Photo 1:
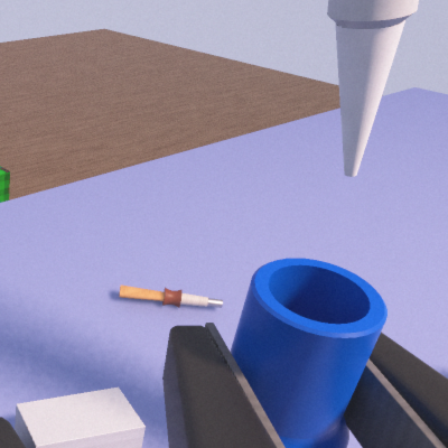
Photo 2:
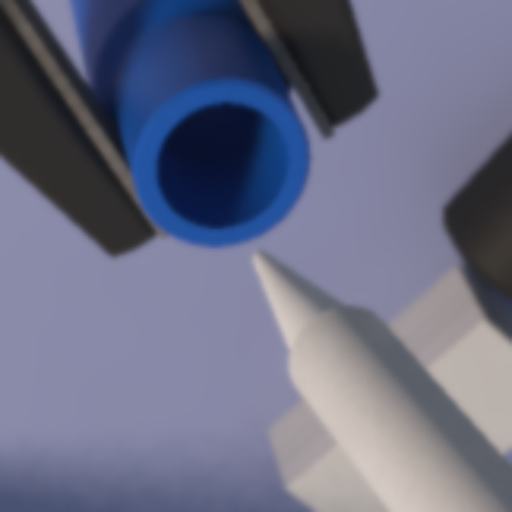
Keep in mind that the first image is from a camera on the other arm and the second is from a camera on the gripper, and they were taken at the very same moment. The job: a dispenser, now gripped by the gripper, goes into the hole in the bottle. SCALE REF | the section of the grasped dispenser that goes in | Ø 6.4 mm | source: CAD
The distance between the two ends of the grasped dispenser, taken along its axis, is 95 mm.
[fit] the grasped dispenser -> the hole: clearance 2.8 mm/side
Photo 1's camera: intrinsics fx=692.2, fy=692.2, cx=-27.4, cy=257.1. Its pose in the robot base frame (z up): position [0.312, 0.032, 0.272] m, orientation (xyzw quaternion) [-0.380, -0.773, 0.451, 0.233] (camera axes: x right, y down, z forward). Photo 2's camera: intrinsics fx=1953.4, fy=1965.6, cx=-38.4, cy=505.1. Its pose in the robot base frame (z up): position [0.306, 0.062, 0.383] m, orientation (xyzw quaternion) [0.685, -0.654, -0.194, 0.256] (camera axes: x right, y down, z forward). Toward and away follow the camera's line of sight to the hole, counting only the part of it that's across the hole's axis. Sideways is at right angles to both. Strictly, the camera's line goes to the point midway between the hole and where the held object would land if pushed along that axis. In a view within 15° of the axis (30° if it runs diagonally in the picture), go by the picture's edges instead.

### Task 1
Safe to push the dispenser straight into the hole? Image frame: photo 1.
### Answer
No. Tilt the dispenser's rear end 10 degrees right, pivoting on its tip. Then guide it straight in.
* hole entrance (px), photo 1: (318, 292)
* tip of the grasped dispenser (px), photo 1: (350, 174)
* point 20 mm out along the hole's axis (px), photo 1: (370, 150)
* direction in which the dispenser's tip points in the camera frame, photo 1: [0.15, 0.86, 0.49]
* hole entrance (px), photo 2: (222, 166)
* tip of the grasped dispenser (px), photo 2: (260, 257)
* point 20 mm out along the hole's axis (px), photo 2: (255, 258)
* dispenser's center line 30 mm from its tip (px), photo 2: (399, 427)
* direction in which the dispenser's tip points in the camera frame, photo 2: [-0.20, -0.51, 0.84]
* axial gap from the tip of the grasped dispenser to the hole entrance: 15.9 mm
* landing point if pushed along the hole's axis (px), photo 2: (233, 184)
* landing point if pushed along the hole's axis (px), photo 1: (311, 282)
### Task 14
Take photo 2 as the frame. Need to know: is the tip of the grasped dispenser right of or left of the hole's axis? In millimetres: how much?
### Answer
right, 0.4 mm
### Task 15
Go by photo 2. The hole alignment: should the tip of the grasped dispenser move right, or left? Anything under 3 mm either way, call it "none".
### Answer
none
